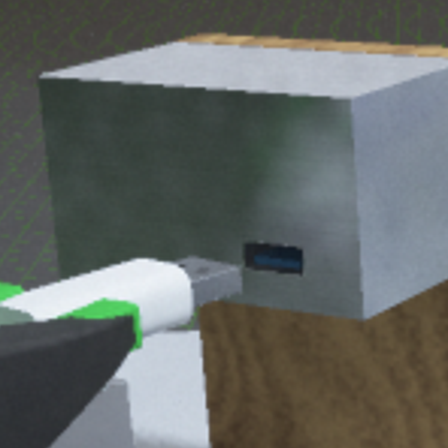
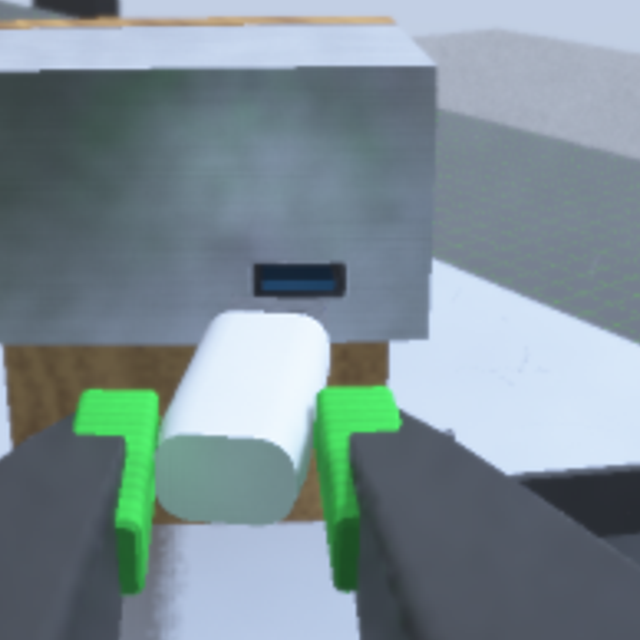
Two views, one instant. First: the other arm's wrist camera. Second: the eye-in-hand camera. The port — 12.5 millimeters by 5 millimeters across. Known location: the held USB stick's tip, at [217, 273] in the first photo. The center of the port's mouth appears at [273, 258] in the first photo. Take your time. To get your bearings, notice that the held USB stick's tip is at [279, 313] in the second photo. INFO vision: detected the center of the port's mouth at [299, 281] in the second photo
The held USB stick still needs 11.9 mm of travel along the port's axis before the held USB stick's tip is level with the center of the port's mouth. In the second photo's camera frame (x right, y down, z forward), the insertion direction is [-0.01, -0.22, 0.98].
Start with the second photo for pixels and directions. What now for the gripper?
Swing the held USB stick's tail end 9° to the right, pivoting on its leading end. Move the held USB stick 0.003 m to the right. Then push it straight in.
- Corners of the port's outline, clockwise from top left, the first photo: [243, 240], [302, 247], [304, 276], [245, 268]
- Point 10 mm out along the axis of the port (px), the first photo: [239, 273]
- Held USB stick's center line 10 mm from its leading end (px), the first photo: [173, 287]
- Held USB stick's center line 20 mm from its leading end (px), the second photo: [257, 381]
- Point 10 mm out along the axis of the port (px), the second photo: [303, 308]
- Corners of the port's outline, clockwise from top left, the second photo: [252, 264], [346, 262], [345, 297], [252, 299]
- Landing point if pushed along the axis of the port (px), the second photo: [276, 280]
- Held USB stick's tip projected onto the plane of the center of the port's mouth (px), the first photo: [259, 256]

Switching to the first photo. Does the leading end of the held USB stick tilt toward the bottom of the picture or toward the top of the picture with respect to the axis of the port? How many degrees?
Down, 4°

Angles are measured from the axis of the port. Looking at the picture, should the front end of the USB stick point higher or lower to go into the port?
higher
